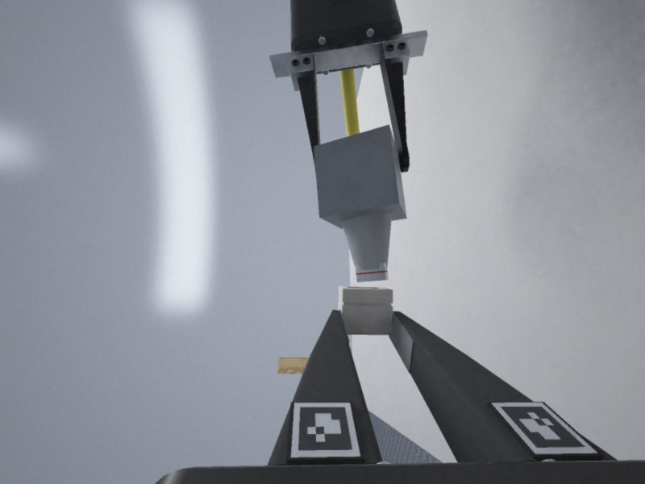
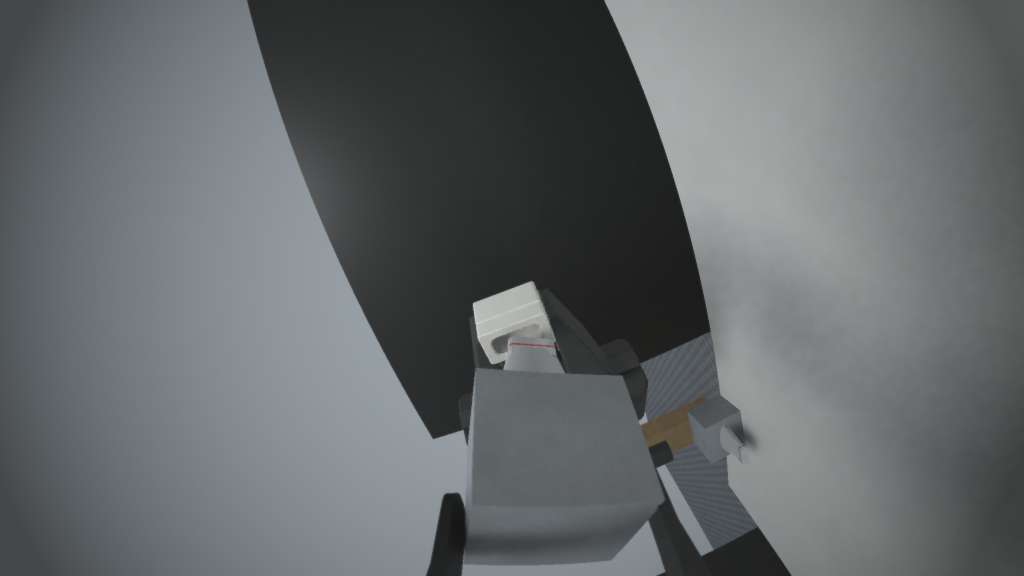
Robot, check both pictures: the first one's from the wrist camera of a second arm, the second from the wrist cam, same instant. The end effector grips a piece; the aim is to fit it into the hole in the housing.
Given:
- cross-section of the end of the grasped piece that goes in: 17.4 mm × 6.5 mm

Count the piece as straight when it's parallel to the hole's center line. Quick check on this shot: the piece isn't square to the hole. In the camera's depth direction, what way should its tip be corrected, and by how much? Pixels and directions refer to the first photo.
Away from the camera, 3°
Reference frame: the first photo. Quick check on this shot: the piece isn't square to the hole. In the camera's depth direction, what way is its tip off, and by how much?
Toward the camera, 3°
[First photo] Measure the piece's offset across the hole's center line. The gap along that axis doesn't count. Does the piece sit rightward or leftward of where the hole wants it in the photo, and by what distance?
Rightward, 4.3 mm
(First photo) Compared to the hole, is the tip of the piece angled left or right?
Right.
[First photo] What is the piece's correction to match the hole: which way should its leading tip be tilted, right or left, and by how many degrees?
Left, 7 degrees
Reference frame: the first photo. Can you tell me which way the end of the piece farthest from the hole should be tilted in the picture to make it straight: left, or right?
Right
